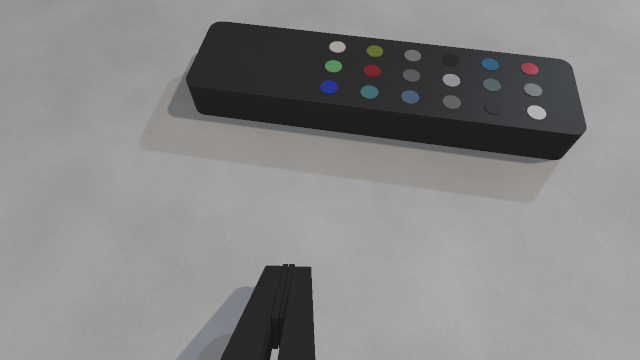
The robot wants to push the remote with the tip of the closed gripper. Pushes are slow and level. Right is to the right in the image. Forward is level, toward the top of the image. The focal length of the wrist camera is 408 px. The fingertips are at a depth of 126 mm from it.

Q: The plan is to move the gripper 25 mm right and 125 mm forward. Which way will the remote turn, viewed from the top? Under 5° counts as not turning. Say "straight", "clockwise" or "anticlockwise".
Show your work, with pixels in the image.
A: The push goes from [288, 277] to [352, 19].
In the image, it goes mostly up.
The center of mass is at [379, 86]. Projected to the push's height, it's at [380, 81].
The push's line passes left of the center of mass.
Pushing up, left of the center of mass, turns it clockwise.
Answer: clockwise

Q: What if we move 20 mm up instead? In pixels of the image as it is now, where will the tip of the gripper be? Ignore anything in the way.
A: [284, 252]

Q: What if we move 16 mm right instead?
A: [341, 277]

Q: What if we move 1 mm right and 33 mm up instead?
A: [285, 231]
